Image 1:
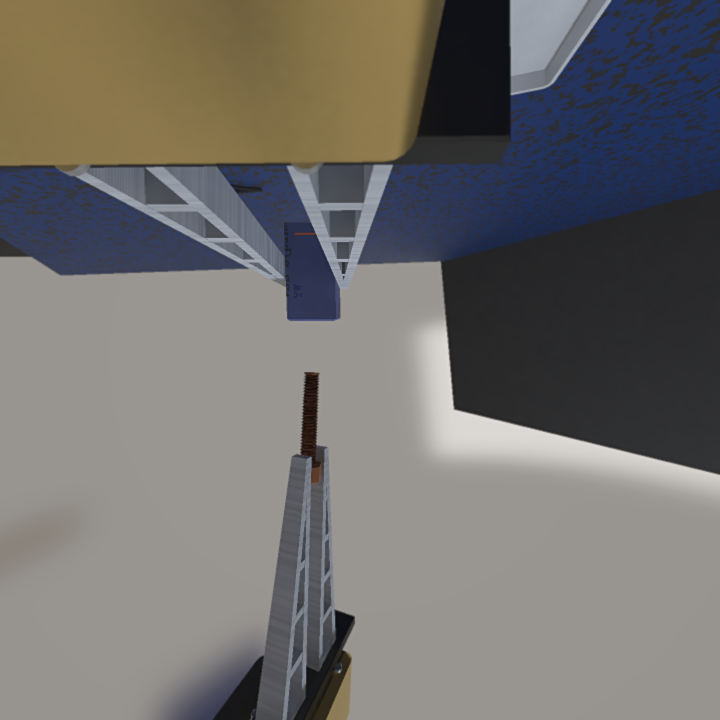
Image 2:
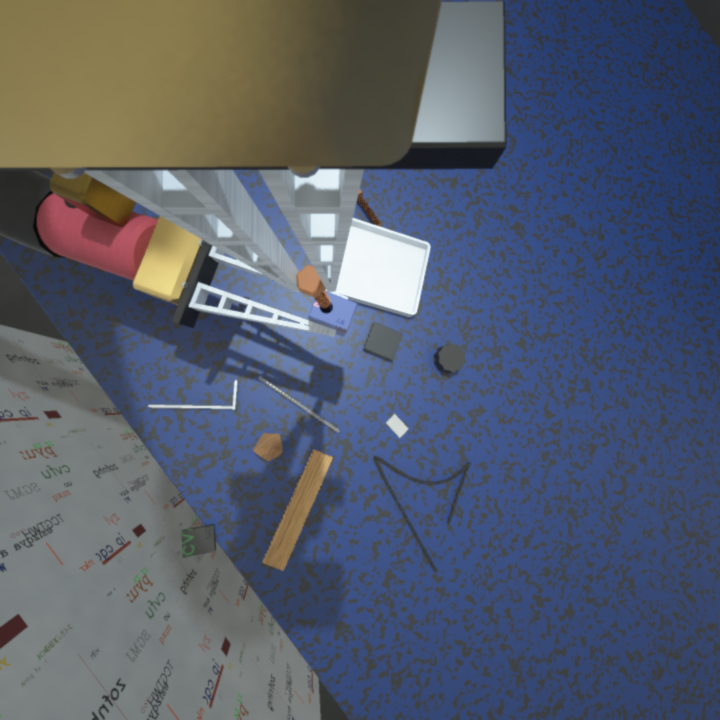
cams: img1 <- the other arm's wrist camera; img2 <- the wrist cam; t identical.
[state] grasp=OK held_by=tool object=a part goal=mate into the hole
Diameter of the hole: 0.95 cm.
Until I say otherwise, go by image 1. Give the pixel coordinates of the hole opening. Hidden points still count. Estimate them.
[314, 320]

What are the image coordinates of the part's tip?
[311, 372]

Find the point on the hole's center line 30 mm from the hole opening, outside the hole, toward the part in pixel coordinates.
[315, 381]

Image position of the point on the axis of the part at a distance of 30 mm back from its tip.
[309, 434]

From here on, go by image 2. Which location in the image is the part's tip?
[324, 301]

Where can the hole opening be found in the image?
[326, 307]

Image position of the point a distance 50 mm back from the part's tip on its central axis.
[310, 280]

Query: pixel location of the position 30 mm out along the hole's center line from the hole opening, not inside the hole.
[327, 298]

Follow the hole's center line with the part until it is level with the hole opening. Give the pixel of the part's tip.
[324, 308]

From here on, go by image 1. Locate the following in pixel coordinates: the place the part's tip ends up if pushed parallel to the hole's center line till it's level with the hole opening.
[310, 320]

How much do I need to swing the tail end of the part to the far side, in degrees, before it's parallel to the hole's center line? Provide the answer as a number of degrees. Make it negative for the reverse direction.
7

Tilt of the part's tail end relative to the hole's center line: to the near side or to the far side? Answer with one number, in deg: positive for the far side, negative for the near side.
-7

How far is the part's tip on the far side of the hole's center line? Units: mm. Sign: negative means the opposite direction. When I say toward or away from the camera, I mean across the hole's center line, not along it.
-0.8
